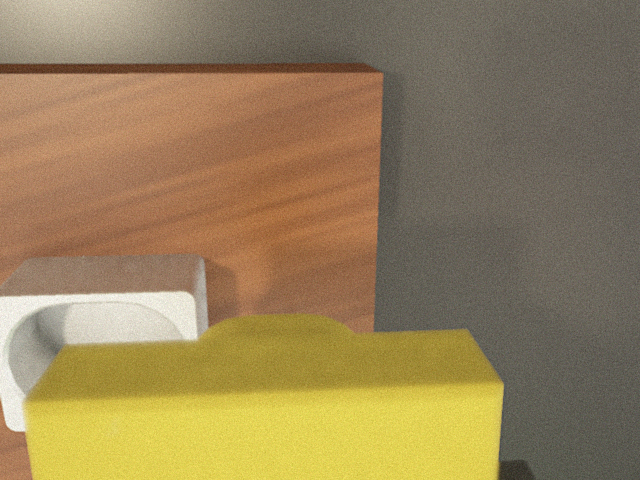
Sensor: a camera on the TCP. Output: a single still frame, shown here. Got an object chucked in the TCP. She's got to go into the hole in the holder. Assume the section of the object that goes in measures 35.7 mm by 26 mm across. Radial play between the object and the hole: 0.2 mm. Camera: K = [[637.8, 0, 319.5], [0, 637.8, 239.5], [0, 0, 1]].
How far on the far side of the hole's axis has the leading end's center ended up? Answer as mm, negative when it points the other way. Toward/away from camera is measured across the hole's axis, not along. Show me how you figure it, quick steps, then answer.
Leading end at (277, 378), hole at (98, 363)
Gap along the axis ≈ 12.5 mm
Pushed straight in, it lands at (276, 345)
Its miss has a component of 50.9 px towards the camera
Scale that way ≈ 4.27 px/mm
Offset = 50.9 / 4.27 = 11.9 mm
Final answer: -11.9
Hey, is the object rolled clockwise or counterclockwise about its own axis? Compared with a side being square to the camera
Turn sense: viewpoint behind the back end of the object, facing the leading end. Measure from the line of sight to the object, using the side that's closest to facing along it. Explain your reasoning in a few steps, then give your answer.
Across its leading end, its midline runs from (184, 381) to (370, 374)
Square to the camera, that would run from (183, 378) to (370, 378)
So it's rolled about 3° counterclockwise
Final answer: counterclockwise
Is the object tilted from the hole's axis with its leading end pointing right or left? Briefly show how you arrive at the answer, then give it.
Leading end at (277, 378)
20 mm back along its center line: (276, 439)
If it were straight, that would be at (280, 446)
The difference has a component of 4.9 px left
At about 6.19 px/mm, that's 4.9 / 6.19 = 0.8 mm
Its back end leans asin(0.8 / 20) = 2° that way, so its leading end points right
Final answer: right
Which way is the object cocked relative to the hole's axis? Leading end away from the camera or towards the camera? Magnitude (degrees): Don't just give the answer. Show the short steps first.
If it were straight, the object would be seen about 32° from end-on
It's seen about 28° from end-on
Its back end leans 32 - 28 = 4° towards the camera, so its leading end points away from the camera
Final answer: away, 4 degrees
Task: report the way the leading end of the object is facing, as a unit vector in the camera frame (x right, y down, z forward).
[-0.06, -0.28, 0.96]
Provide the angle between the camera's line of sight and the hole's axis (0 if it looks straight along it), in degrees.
33 degrees
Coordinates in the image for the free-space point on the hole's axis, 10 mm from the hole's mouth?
(85, 391)
